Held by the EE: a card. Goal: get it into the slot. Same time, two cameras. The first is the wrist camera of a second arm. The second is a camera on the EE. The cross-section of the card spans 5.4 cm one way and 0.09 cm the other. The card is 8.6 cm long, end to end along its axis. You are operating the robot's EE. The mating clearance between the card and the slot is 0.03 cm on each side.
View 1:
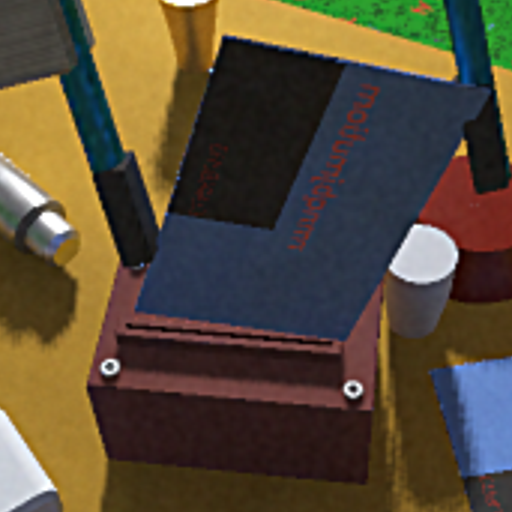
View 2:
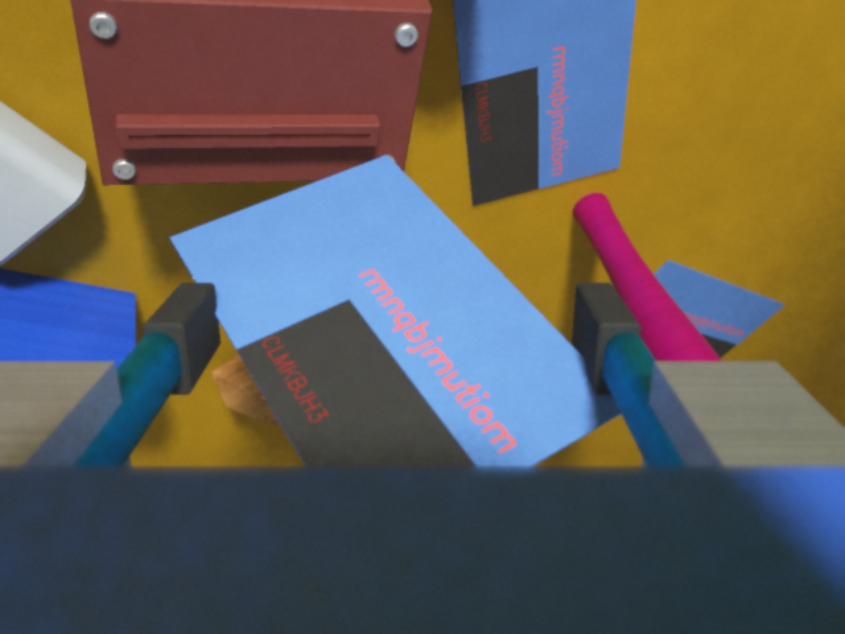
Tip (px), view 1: (242, 326)
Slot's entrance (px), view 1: (228, 334)
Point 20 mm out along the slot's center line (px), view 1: (223, 288)
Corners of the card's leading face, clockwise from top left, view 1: (140, 310), (340, 338), (340, 341), (139, 313)
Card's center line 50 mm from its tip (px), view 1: (303, 190)
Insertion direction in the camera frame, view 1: [0.03, 0.60, 0.80]
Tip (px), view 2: (284, 195)
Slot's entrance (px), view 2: (254, 137)
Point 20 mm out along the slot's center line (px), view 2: (264, 192)
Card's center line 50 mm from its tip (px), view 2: (395, 338)
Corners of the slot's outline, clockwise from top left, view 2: (132, 135), (367, 133), (366, 139), (132, 141)
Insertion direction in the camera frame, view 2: [-0.24, -0.74, 0.63]
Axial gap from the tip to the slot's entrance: 13.4 mm
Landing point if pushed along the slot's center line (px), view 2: (276, 159)
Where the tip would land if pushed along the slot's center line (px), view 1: (244, 356)
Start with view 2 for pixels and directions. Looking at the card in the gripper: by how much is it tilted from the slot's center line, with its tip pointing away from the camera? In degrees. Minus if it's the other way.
1
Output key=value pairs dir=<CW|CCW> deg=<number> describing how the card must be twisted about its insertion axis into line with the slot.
dir=CW deg=10
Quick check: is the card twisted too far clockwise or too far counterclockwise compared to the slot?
counterclockwise
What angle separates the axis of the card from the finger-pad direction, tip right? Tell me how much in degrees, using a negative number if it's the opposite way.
-32
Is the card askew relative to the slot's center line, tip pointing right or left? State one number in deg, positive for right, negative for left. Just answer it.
-18
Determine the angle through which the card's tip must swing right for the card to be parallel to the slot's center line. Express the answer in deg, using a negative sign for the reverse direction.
18
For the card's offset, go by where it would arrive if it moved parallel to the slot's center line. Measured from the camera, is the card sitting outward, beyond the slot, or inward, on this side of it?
Outward
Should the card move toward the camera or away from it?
toward
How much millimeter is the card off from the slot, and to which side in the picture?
4.2 mm to the right
